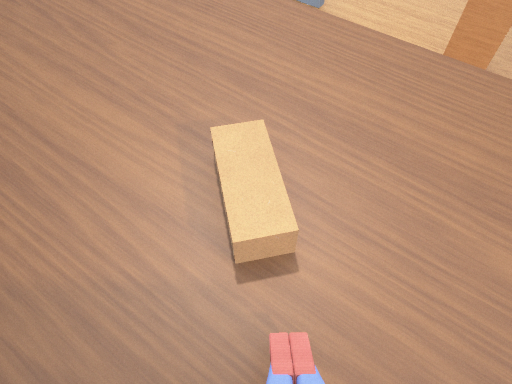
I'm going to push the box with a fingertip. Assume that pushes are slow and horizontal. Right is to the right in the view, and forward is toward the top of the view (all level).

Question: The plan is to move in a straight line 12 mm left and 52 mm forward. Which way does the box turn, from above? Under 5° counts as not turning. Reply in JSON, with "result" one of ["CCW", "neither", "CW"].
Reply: {"result": "neither"}

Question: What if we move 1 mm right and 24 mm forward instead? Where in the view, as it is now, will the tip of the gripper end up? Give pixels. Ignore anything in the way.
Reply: [286, 284]

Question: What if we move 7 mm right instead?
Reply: [304, 339]

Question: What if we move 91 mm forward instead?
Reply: [279, 169]

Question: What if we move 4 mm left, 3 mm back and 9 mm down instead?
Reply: [277, 352]
